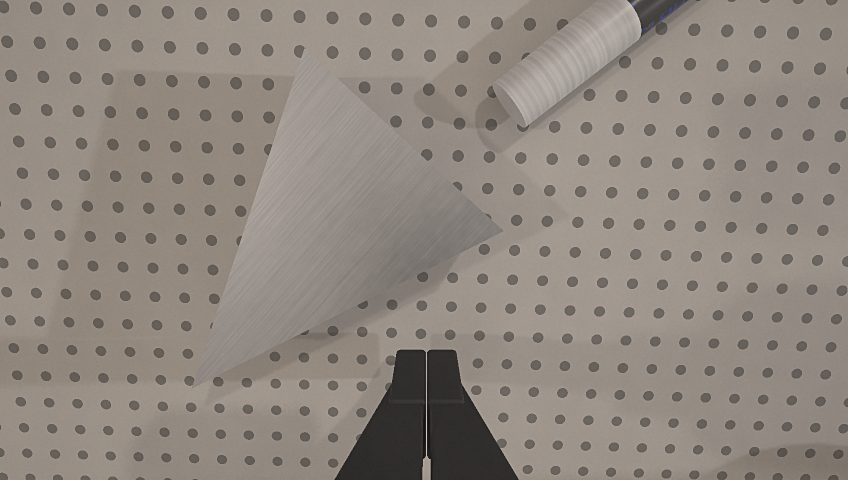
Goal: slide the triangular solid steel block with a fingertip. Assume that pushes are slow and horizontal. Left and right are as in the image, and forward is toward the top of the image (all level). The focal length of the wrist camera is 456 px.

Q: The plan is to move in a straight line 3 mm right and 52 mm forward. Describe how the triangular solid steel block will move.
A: It slides, and turns counterclockwise by about 30° (seen from above).

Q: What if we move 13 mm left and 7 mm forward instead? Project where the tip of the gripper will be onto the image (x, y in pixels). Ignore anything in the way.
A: (384, 352)
